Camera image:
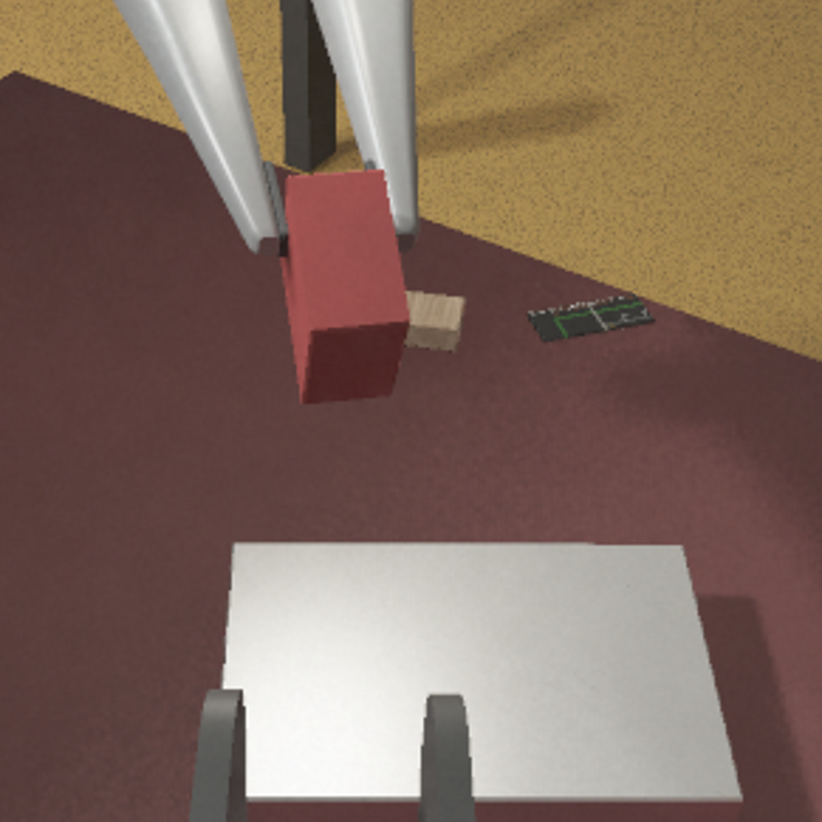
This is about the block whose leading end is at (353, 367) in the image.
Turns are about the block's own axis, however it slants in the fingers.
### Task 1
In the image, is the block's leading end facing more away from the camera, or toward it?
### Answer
toward

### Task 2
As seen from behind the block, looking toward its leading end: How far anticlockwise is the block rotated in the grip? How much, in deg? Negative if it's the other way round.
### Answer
-7

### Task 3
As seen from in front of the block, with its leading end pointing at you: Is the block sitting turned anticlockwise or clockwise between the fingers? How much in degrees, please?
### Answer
7° anticlockwise
